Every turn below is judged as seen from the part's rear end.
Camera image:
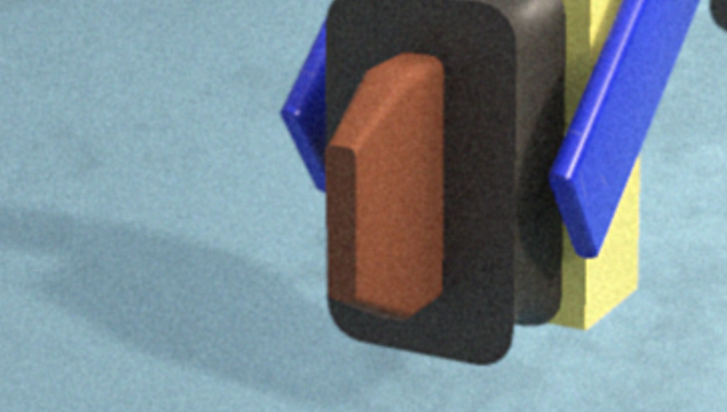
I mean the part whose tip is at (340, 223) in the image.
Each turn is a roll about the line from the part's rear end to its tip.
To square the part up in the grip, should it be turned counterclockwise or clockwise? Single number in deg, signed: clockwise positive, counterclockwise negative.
-5
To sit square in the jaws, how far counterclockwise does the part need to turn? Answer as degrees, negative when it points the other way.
5
